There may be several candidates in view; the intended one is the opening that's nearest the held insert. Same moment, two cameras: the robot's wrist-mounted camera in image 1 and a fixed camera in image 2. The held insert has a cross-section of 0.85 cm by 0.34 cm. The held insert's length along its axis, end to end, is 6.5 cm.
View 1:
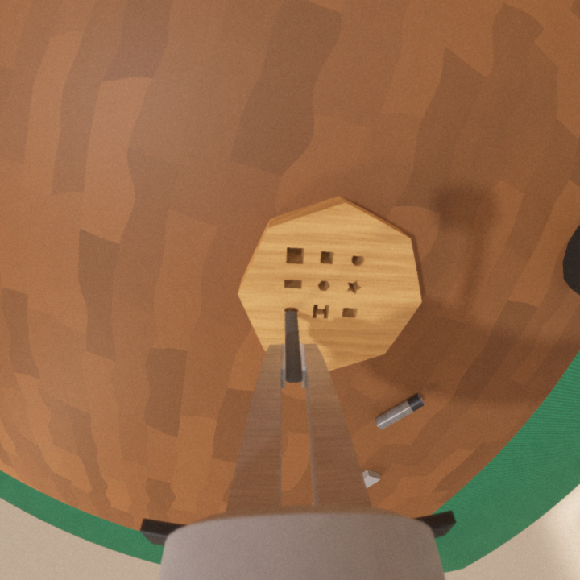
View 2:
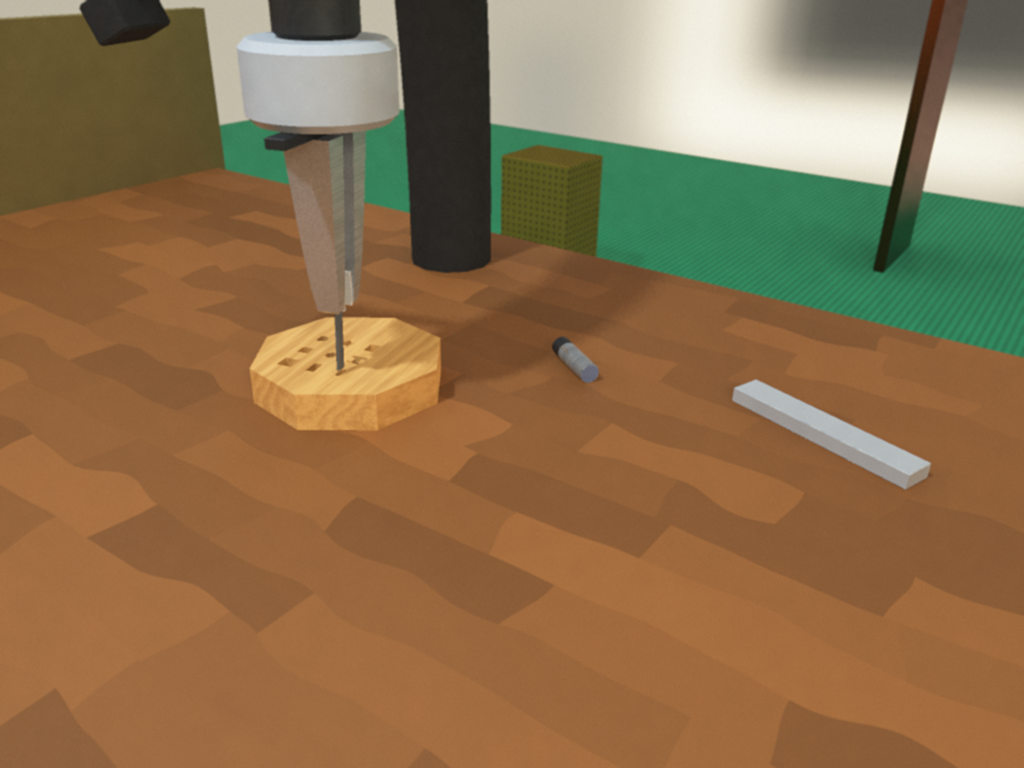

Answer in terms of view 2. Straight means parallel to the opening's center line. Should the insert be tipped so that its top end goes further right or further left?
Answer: left

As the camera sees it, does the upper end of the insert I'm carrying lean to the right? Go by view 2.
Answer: Yes

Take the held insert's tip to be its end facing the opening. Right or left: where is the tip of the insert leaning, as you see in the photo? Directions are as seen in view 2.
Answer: left
